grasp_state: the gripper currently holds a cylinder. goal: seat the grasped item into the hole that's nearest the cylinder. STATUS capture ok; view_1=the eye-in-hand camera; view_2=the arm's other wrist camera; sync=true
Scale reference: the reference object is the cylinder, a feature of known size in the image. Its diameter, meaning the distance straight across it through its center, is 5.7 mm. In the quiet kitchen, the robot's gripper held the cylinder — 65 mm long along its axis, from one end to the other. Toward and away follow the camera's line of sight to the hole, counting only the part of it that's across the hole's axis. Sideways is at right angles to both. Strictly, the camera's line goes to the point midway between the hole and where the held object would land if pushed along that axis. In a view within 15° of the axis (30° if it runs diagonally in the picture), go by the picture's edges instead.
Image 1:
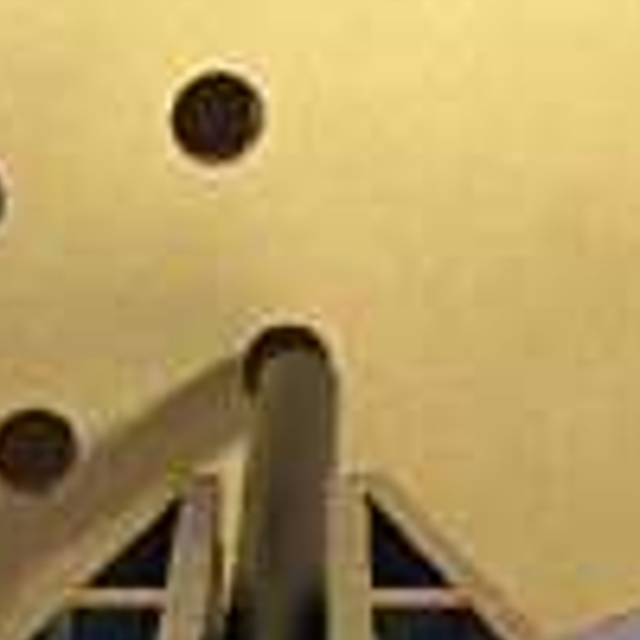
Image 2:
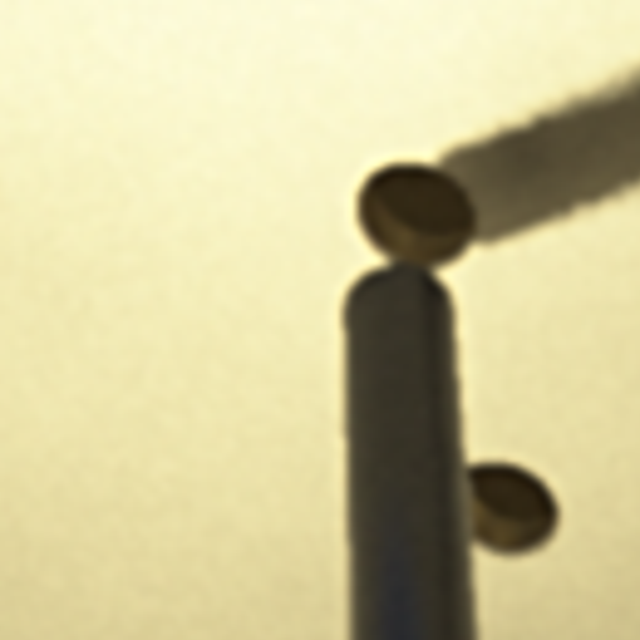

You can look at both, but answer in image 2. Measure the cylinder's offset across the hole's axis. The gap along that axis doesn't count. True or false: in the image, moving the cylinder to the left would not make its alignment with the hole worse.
True
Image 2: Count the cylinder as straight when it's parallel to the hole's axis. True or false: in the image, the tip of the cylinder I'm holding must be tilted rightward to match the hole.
True
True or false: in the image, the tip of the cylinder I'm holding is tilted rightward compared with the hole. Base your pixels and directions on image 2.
False
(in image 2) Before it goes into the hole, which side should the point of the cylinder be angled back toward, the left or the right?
It should be angled back toward the right.
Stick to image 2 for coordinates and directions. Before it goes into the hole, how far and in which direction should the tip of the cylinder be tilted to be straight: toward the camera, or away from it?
7° toward the camera
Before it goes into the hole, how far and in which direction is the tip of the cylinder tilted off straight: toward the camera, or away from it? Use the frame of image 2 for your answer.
7° away from the camera
